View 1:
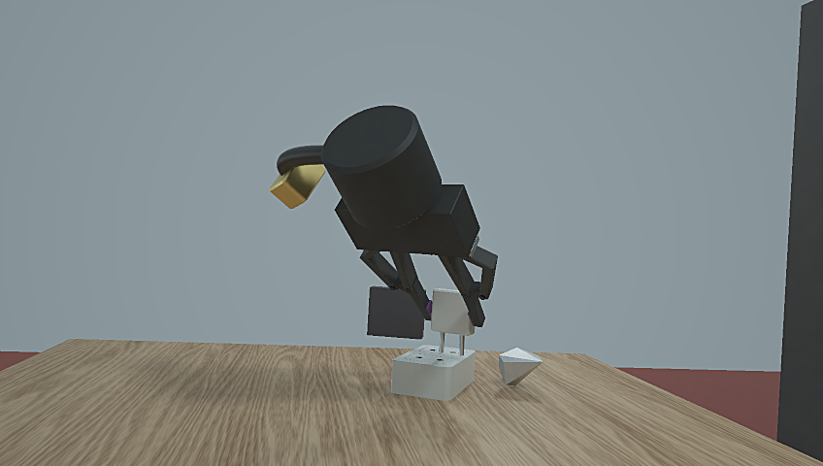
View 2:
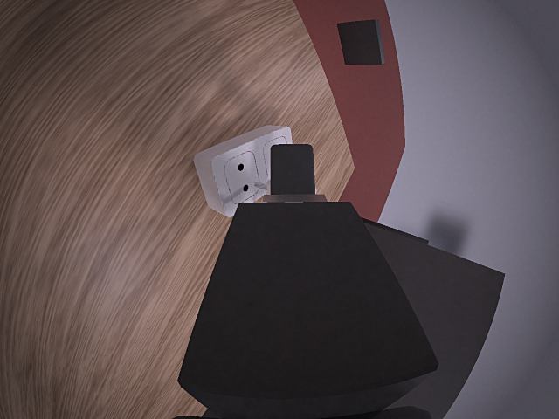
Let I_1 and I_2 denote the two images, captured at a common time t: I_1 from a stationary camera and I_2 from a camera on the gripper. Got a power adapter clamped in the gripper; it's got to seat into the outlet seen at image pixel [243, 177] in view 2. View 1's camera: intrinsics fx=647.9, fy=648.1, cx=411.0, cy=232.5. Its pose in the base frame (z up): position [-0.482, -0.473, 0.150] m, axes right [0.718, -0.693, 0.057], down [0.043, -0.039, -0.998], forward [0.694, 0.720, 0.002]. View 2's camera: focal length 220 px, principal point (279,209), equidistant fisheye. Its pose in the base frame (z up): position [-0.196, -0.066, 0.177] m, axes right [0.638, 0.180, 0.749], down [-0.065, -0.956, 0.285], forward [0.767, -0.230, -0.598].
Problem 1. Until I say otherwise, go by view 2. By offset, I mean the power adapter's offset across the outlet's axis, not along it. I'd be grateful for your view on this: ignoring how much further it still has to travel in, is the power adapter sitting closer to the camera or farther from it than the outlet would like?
farther
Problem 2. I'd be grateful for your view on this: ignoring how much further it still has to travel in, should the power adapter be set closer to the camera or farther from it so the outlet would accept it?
closer
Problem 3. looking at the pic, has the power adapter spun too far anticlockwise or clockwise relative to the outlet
clockwise
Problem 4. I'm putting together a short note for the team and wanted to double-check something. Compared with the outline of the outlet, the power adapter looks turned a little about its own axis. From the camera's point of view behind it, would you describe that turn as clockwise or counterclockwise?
Clockwise
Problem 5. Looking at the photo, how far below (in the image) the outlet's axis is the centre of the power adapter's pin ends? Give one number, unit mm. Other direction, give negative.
+10
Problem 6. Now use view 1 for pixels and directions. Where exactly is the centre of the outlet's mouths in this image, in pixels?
(429,358)
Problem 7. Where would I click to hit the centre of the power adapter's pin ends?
(451,354)
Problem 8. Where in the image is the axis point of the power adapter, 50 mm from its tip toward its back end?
(454,295)
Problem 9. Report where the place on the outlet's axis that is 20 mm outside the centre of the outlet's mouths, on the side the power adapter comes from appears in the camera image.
(430,335)
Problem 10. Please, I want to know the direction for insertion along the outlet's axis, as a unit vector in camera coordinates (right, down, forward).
[-0.06, 1.00, 0.00]
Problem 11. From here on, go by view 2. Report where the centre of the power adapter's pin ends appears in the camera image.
(256,194)
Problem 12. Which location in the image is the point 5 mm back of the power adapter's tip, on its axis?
(260,196)
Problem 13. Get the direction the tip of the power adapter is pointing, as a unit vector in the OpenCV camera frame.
[-0.75, -0.28, 0.60]
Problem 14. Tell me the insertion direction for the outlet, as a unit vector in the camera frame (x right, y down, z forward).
[-0.75, -0.28, 0.60]
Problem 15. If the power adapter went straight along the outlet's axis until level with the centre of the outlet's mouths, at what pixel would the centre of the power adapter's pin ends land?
(252,193)
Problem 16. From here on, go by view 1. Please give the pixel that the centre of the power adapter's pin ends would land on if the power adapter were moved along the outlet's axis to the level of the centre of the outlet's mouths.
(450,359)
